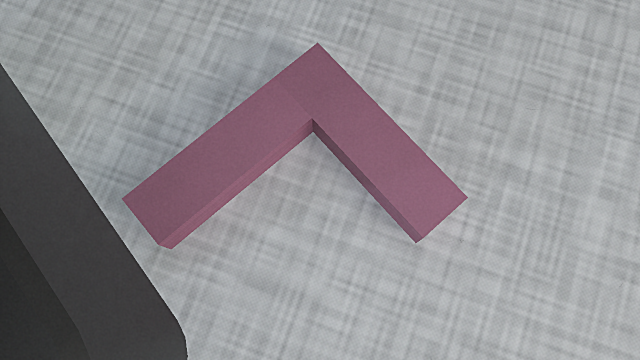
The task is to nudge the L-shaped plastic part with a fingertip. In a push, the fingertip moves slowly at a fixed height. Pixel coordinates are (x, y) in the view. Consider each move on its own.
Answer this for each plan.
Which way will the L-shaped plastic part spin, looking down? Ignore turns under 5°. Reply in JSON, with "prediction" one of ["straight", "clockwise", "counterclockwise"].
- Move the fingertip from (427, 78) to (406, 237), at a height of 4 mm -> {"prediction": "clockwise"}
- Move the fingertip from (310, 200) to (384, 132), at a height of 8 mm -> {"prediction": "counterclockwise"}
